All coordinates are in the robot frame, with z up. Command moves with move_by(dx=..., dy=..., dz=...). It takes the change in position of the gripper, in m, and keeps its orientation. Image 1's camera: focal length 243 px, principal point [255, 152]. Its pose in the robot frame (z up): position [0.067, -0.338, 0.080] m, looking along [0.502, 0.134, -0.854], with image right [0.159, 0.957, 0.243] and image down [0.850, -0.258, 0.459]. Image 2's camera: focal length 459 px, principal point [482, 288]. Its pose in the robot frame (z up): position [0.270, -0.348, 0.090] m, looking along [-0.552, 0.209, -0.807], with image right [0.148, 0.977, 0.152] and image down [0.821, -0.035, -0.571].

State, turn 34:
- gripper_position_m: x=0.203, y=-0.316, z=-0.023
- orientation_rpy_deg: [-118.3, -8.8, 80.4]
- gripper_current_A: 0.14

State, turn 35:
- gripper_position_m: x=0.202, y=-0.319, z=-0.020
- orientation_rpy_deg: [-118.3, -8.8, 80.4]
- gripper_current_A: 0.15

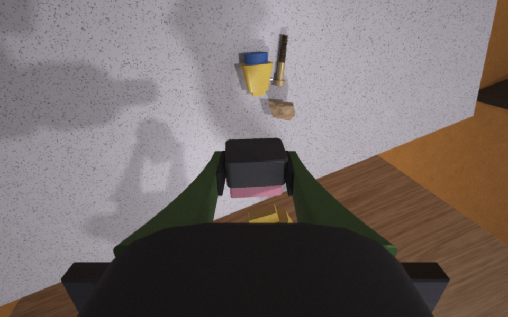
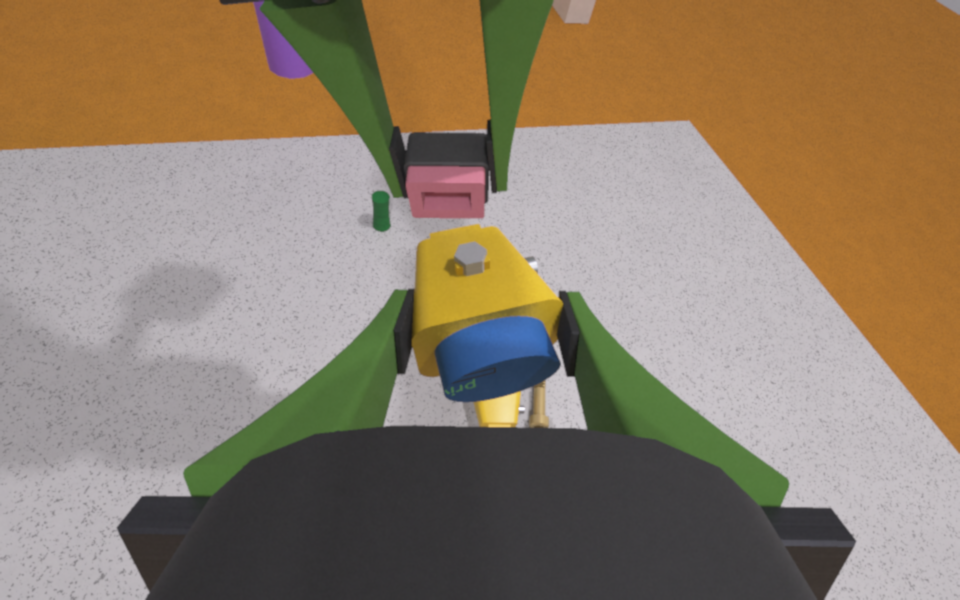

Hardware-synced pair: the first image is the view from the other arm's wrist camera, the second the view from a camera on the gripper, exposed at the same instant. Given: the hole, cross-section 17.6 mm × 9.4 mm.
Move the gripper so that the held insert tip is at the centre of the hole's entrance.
move_by(dx=-0.019, dy=-0.001, dz=-0.002)

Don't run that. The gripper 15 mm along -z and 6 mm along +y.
move_by(dx=0.000, dy=0.006, dz=-0.015)
